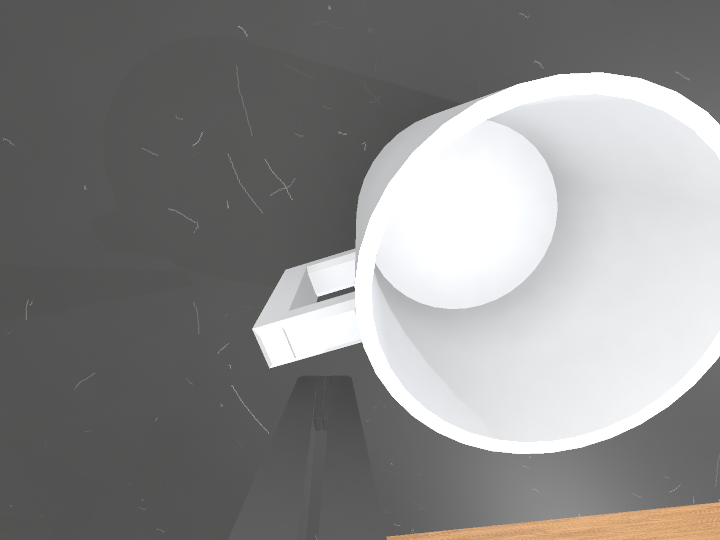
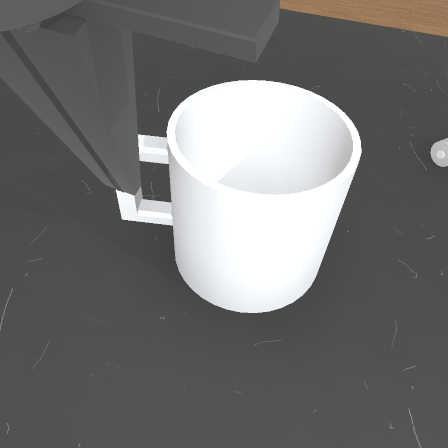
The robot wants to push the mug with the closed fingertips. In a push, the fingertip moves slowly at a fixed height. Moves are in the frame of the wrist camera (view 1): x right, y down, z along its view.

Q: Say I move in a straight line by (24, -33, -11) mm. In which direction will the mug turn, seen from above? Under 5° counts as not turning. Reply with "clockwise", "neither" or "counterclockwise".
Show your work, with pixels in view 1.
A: The push goes from (325, 380) to (411, 266).
In view 1, it goes mostly up.
The center of mass is at (466, 244). Projected to the push's height, it's at (490, 267).
The push's line passes left of the center of mass.
Pushing up, left of the center of mass, turns it clockwise.
Answer: clockwise

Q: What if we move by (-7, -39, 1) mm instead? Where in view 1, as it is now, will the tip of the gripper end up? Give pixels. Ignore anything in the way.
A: (303, 247)

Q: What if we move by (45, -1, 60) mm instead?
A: (438, 341)

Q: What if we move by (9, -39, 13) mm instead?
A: (356, 251)

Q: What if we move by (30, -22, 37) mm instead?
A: (410, 297)

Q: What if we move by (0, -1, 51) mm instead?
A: (336, 344)

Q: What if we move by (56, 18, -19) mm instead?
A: (548, 475)

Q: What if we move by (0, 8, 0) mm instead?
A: (325, 406)

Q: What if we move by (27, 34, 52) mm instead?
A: (398, 425)
